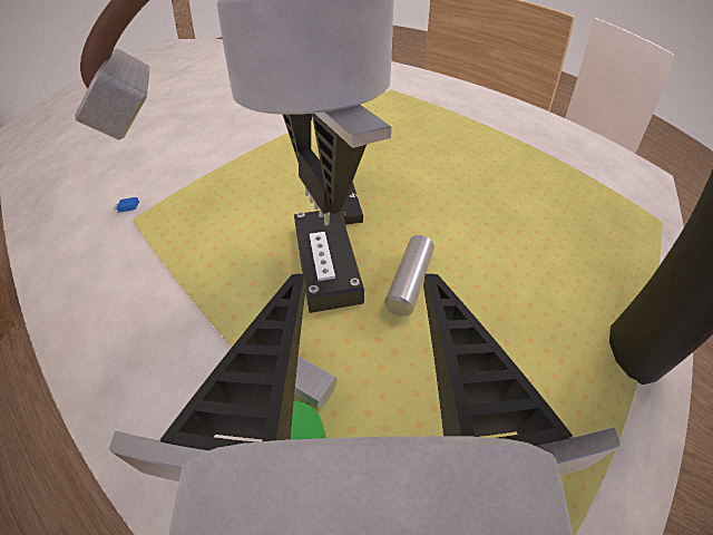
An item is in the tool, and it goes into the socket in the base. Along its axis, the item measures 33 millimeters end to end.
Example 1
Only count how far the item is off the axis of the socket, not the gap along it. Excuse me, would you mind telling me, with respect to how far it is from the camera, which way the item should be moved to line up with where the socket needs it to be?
Nearer the camera
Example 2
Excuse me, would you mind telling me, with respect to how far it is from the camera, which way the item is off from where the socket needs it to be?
Too far from the camera
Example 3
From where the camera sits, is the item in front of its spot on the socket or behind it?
behind
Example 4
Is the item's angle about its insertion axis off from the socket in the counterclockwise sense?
Yes.
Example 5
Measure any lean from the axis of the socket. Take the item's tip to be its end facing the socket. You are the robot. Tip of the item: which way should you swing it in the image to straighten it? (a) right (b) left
a
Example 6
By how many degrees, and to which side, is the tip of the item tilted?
5° to the left
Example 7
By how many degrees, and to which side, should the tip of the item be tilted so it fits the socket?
5° to the right
